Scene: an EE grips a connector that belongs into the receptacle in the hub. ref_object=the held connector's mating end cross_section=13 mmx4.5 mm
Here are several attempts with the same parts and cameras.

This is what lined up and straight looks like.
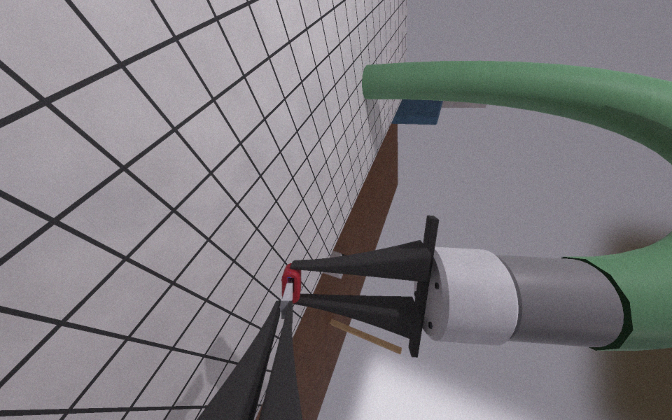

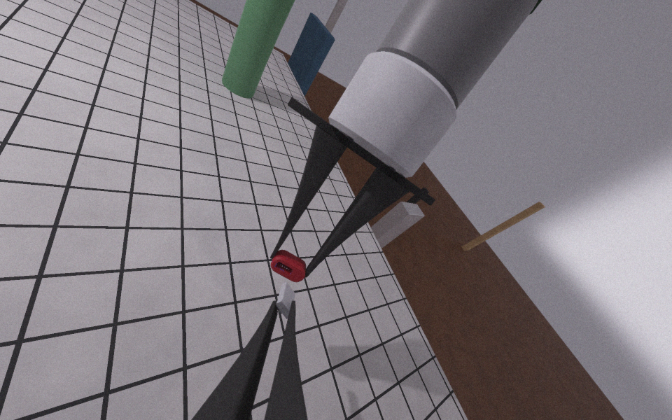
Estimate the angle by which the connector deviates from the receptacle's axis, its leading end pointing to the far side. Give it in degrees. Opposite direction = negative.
-5.7

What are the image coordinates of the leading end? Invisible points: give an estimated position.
x=288, y=288

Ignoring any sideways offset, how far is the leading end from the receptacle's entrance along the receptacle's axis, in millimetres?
9.1 mm

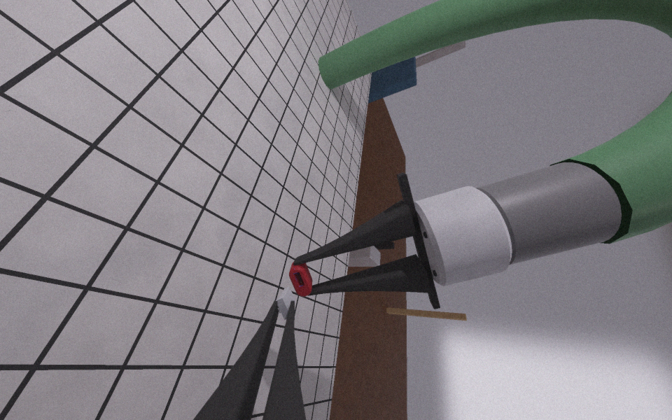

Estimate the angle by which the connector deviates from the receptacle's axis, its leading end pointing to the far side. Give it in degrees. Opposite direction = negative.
+10.5

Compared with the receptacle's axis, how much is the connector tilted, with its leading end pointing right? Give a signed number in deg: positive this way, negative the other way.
+5.4

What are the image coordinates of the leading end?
x=290, y=295

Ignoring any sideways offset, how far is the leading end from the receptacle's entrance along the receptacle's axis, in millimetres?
21.9 mm

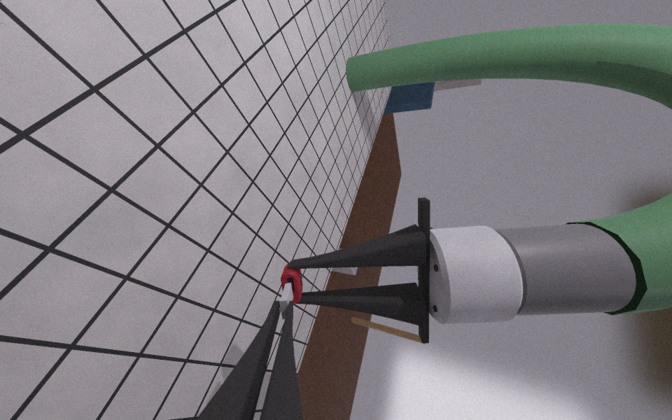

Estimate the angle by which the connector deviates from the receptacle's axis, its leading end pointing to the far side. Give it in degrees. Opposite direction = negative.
+0.1

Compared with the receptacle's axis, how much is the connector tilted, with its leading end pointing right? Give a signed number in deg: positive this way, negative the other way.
-0.1

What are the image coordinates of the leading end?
x=289, y=290

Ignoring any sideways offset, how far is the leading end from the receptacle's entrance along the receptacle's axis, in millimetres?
6.6 mm

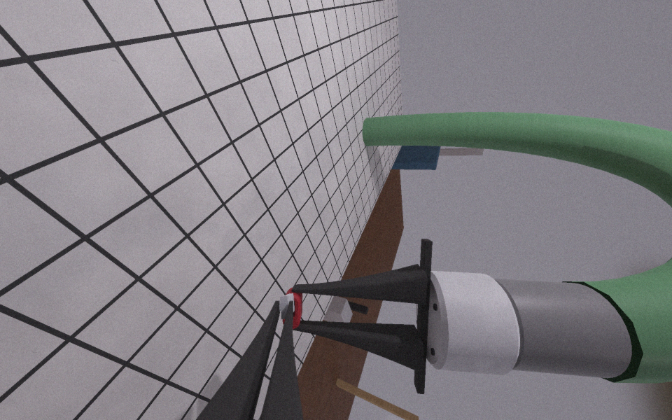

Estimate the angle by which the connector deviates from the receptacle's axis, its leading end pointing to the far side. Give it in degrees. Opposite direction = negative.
+15.4

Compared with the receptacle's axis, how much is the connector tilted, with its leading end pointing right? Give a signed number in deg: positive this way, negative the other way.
+7.8

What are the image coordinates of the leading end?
x=291, y=302

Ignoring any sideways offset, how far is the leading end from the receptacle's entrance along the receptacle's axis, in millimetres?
9.0 mm

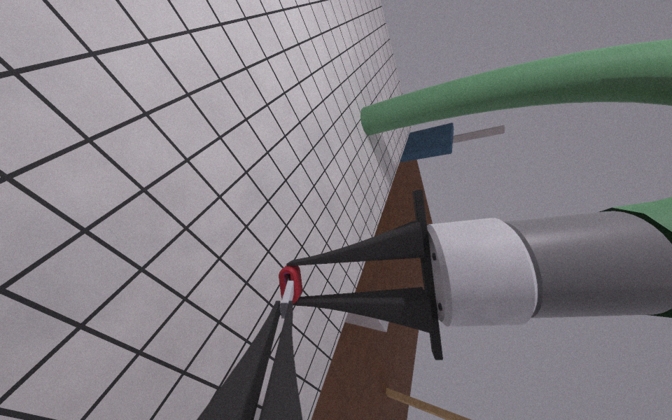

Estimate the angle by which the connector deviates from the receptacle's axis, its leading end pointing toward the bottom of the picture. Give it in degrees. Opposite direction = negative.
-22.4

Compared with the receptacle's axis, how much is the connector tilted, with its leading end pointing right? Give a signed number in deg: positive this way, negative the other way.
-4.0

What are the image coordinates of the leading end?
x=290, y=286

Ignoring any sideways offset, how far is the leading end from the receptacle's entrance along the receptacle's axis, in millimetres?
5.6 mm
